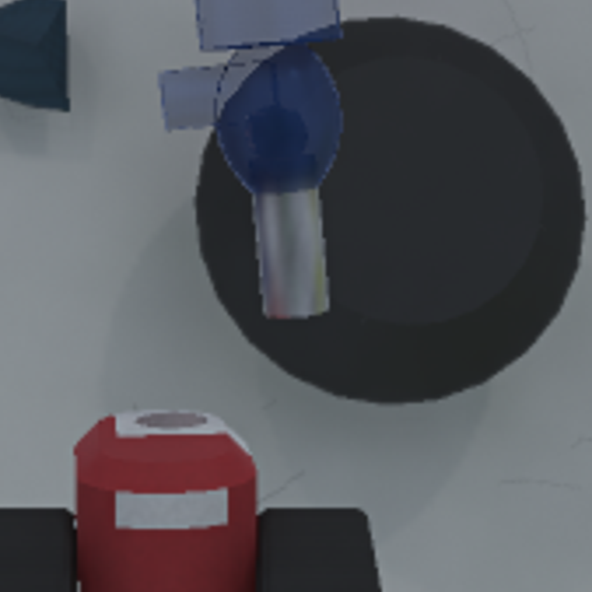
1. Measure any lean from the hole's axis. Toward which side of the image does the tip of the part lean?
Right
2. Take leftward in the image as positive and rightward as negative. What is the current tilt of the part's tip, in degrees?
-5°
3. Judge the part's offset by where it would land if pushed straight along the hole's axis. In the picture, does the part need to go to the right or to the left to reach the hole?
It needs to go to the left.
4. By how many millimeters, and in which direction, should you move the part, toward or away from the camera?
3.8 mm away from the camera
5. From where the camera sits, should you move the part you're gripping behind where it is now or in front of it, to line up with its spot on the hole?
Behind
